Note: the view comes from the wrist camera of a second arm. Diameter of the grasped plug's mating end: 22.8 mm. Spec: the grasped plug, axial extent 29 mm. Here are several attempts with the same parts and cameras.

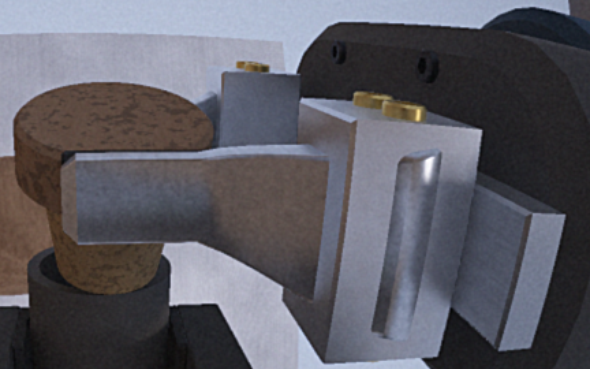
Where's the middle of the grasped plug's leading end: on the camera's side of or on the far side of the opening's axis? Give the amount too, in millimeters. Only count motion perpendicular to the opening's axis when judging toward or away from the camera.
camera's side, 5.2 mm
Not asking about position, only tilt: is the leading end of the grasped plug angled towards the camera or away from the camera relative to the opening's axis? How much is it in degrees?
away, 16°

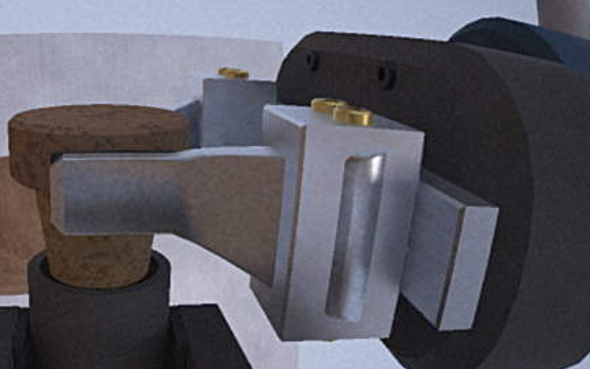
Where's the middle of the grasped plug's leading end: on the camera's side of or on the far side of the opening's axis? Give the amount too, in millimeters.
camera's side, 2.3 mm
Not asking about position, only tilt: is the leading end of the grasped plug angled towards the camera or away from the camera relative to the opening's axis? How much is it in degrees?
0°

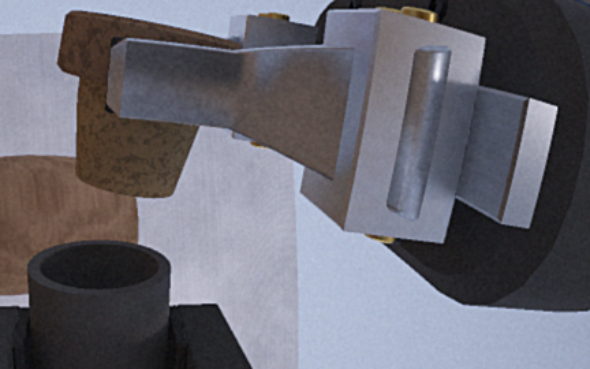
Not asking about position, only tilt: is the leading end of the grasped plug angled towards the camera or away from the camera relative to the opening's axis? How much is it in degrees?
0°

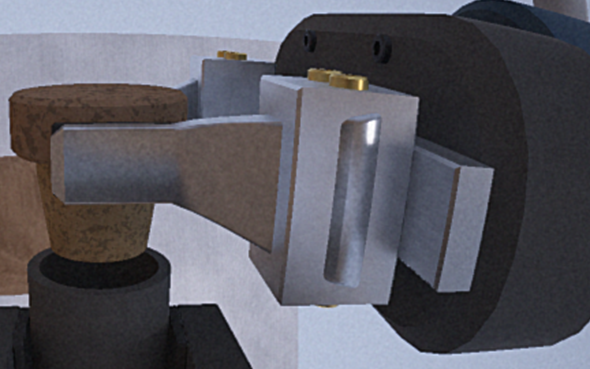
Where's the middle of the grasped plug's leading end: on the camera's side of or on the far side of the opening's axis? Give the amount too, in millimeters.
0.0 mm
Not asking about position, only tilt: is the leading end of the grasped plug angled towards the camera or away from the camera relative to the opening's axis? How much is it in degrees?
0°

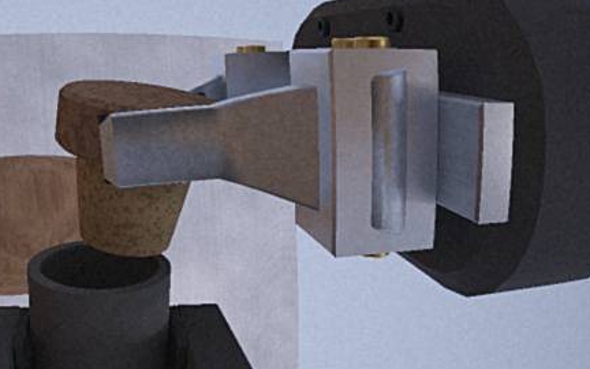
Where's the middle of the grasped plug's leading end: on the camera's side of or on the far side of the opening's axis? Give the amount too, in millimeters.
far side, 7.1 mm
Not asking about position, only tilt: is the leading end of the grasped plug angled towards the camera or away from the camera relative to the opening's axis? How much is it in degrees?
away, 4°

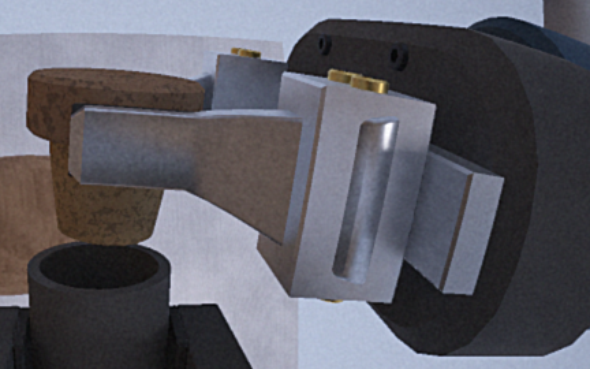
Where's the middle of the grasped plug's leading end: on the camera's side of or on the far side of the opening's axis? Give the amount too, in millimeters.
far side, 1.8 mm
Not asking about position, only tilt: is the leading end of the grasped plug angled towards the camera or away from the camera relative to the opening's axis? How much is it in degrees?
away, 1°

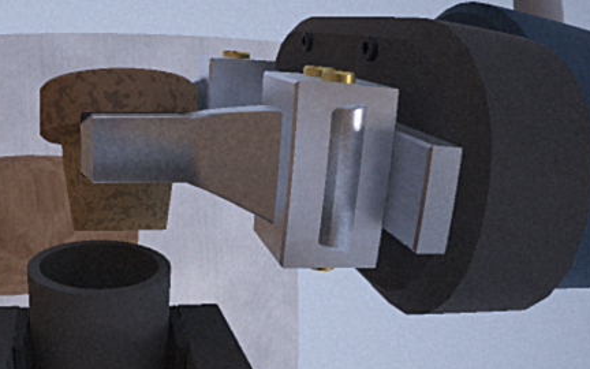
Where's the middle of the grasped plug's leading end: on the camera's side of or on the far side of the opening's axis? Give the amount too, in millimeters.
far side, 6.0 mm
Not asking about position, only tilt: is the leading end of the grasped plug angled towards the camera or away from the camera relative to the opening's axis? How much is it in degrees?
towards, 18°

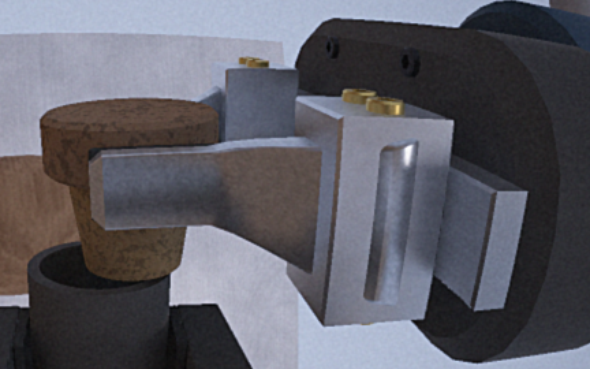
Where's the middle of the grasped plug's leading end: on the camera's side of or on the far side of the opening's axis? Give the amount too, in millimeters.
camera's side, 0.1 mm
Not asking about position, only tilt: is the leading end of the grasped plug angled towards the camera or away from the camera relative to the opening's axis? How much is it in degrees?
away, 1°
